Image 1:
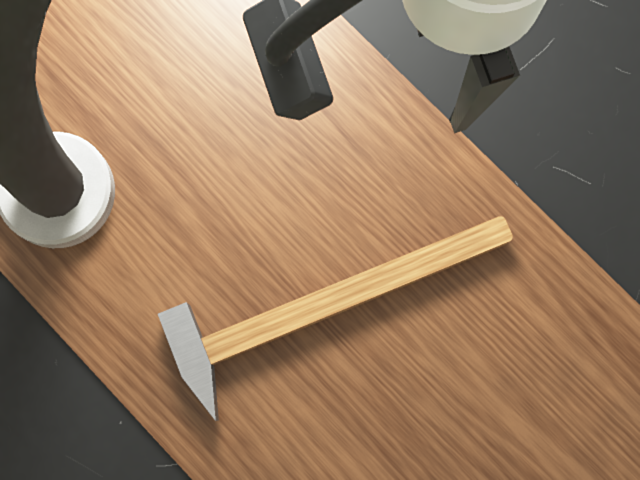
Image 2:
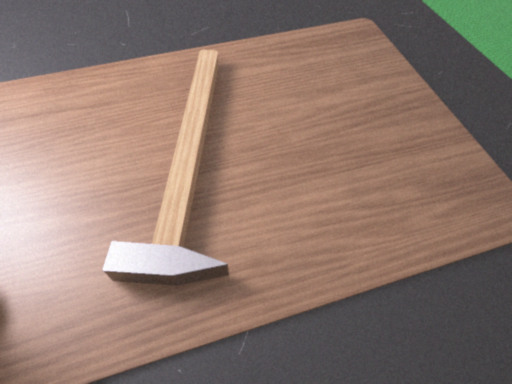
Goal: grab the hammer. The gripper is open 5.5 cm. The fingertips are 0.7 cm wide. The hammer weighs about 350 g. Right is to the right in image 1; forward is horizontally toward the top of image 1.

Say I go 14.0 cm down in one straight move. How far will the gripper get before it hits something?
All the way
